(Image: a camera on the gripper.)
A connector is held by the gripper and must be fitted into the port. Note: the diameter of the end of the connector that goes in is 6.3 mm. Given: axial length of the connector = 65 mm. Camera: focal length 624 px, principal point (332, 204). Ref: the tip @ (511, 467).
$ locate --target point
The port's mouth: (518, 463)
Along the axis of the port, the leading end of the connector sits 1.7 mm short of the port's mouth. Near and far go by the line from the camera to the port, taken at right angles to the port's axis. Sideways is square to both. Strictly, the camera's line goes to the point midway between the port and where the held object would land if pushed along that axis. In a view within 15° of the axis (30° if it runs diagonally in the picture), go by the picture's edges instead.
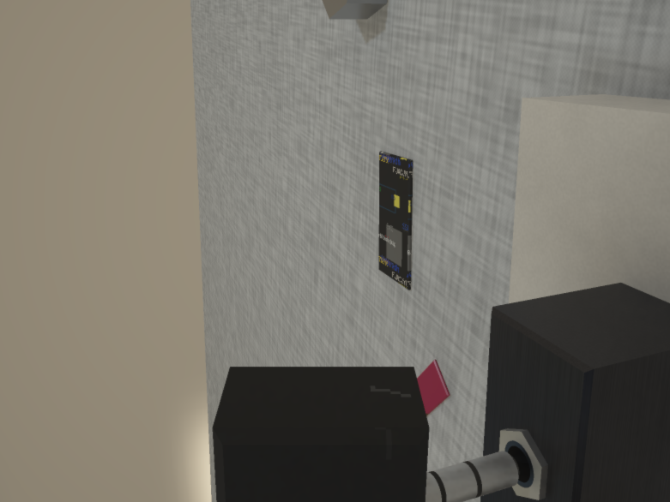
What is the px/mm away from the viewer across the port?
2.8

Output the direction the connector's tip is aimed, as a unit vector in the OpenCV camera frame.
[0.93, -0.10, 0.36]

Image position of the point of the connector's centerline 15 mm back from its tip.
(444, 487)

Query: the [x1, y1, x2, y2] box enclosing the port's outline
[507, 445, 530, 482]

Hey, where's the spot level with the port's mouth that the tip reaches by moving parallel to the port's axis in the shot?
(519, 464)
